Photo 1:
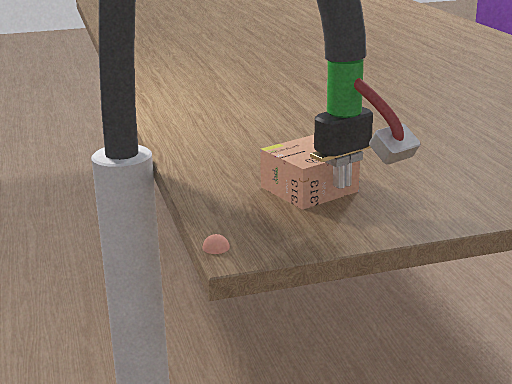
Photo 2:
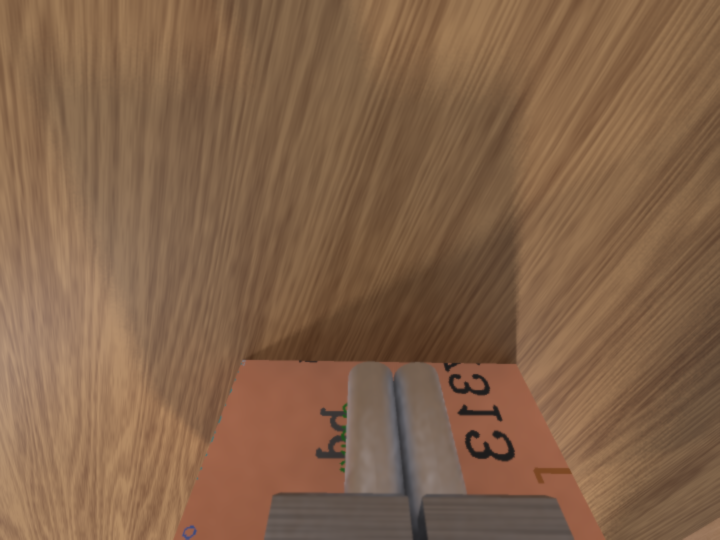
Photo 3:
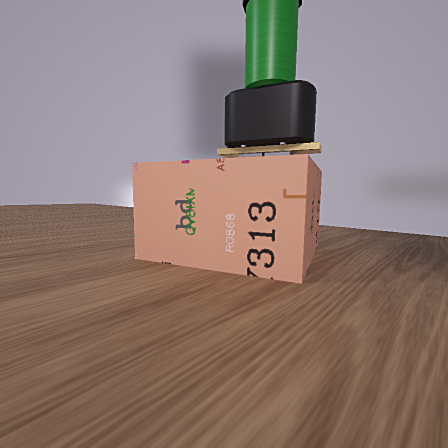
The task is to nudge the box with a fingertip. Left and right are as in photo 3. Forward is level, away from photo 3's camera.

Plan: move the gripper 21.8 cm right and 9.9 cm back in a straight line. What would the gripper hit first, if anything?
Nothing
